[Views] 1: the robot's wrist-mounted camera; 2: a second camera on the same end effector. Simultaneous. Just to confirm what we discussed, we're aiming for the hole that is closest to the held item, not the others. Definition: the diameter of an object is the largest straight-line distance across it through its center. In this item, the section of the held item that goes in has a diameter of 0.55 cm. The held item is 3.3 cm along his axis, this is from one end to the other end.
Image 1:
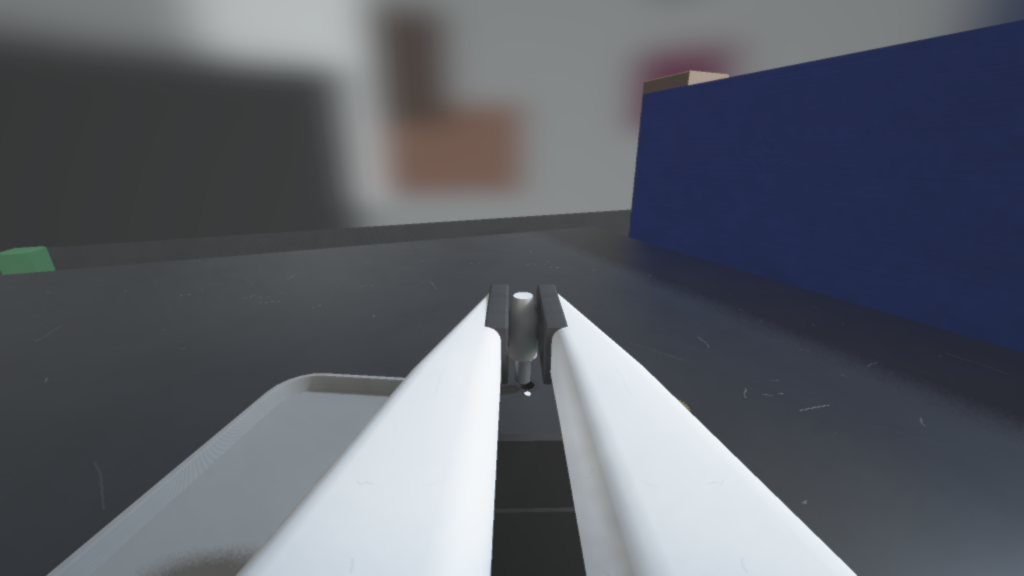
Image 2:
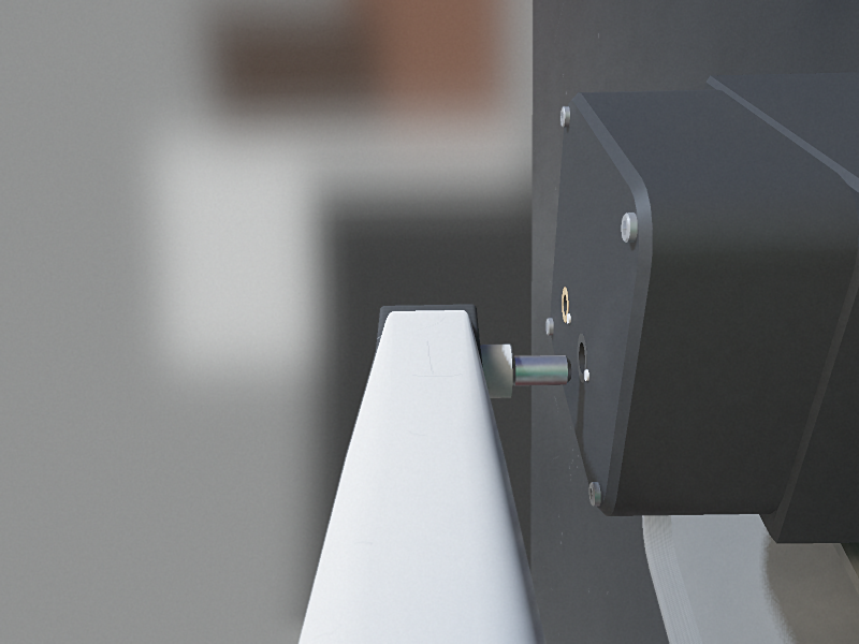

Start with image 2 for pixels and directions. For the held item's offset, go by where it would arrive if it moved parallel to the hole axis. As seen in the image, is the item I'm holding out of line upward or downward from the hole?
downward
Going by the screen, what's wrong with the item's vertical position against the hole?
It's low
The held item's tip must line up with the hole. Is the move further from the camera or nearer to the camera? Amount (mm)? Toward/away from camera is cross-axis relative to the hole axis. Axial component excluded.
0.4 mm further
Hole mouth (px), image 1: [526, 385]
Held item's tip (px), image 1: [522, 381]
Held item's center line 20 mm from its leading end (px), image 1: [522, 330]
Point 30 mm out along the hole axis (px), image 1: [527, 308]
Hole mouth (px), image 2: [582, 357]
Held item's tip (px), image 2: [569, 369]
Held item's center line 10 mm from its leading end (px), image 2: [515, 370]
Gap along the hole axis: 2.4 mm
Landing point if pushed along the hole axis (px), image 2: [582, 369]
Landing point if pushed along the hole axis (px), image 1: [522, 387]
